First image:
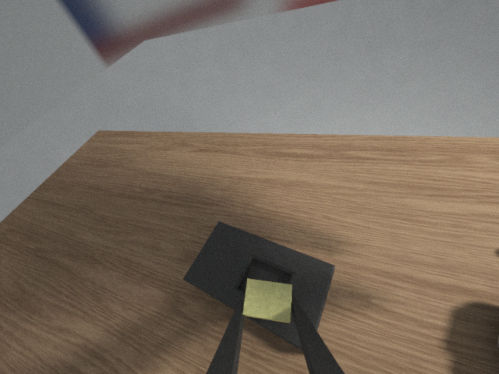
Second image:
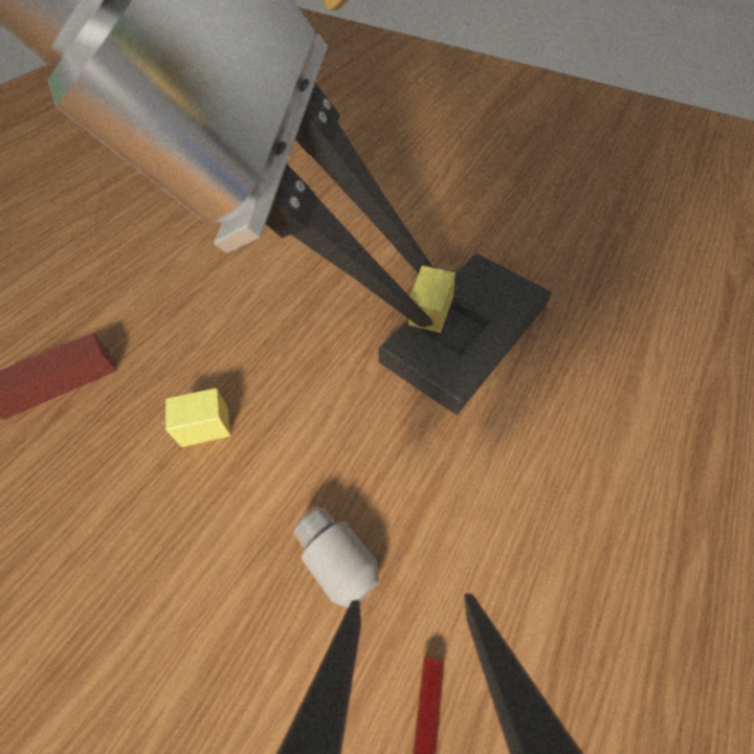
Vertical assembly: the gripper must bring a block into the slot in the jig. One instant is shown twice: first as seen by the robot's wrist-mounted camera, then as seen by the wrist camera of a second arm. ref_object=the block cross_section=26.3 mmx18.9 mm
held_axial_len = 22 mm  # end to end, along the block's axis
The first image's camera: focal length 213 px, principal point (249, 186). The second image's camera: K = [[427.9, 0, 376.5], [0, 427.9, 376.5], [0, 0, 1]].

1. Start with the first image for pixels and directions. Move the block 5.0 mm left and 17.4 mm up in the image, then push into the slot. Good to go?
Not yet. Swing the block's back end 10 deg left and 6 deg up in the image, pivoting on its leading end. Turn it 19 deg clockwise, as seen from its back end. Then make that move, and push it straight in.

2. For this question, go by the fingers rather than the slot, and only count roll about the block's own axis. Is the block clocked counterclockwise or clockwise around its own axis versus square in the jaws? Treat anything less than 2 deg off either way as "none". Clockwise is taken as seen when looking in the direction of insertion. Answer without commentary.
clockwise
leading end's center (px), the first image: (267, 302)
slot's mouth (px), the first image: (263, 281)
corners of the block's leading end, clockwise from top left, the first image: (250, 284), (289, 289), (287, 322), (245, 316)
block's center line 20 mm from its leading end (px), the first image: (267, 299)
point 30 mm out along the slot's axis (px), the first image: (254, 268)
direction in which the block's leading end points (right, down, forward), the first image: [0.08, 0.54, 0.84]
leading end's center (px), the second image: (431, 310)
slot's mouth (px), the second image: (457, 325)
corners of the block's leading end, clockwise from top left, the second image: (422, 288), (453, 295), (440, 333), (408, 325)
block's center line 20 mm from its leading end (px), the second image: (431, 289)
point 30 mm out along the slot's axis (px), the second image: (466, 290)
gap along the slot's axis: 14.8 mm
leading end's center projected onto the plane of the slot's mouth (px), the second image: (428, 326)
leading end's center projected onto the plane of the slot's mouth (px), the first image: (271, 306)

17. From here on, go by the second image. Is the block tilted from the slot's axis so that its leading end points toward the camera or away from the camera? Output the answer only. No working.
away

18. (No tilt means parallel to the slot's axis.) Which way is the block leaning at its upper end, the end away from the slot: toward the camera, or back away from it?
Toward the camera
